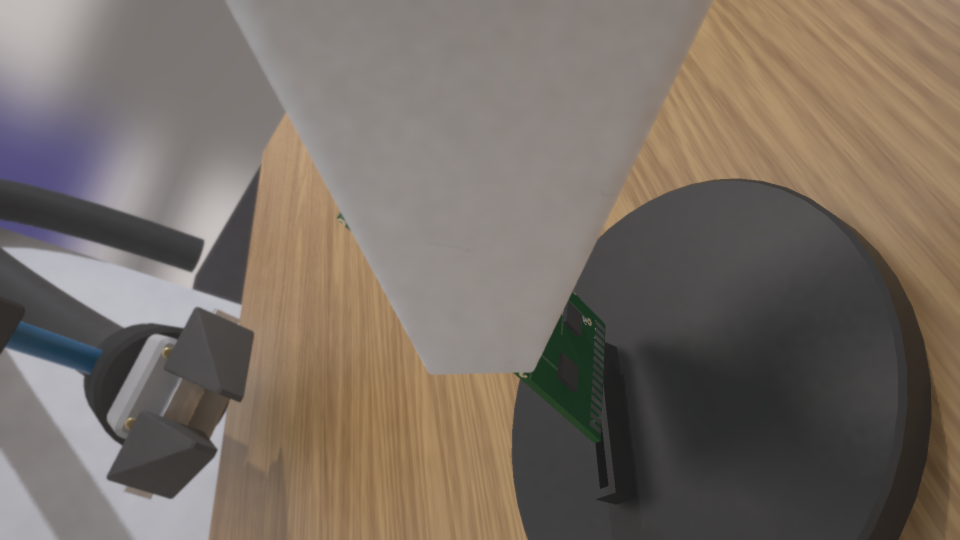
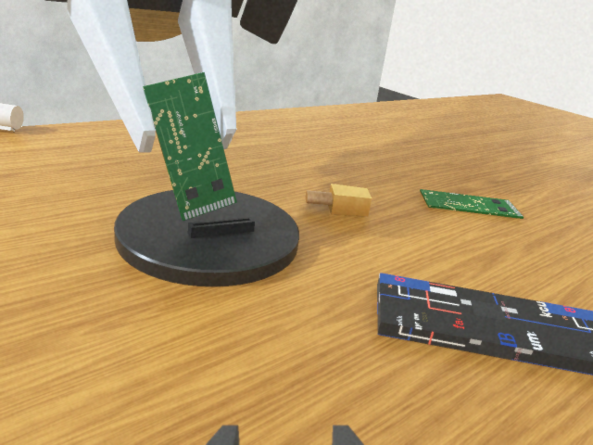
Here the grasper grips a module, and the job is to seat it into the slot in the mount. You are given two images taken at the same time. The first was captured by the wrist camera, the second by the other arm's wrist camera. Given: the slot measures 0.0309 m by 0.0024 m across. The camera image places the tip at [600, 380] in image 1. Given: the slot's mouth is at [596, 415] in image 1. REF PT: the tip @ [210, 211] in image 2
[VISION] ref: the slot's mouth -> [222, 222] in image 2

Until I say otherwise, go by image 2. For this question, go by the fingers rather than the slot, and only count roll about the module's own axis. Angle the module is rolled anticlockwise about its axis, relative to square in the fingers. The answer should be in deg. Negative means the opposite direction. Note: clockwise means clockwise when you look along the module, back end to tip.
-1

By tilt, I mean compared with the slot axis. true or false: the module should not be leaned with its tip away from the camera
false

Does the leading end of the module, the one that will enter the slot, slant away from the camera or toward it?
toward
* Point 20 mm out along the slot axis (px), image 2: [224, 186]

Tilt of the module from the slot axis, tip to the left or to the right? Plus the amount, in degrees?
Right, 17°

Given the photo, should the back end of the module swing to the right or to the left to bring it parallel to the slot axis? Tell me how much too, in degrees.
Right, 17°
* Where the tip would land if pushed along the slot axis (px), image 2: [209, 218]
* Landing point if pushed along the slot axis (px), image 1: [613, 384]
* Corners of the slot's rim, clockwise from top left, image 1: [585, 352], [593, 348], [608, 486], [600, 489]
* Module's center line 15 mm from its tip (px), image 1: [558, 339]

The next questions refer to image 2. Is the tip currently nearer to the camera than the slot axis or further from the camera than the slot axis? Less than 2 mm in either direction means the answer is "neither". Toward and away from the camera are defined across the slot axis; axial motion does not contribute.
Further

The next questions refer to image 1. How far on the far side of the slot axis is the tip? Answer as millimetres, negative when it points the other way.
-2

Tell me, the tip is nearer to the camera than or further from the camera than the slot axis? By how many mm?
Nearer, 2 mm
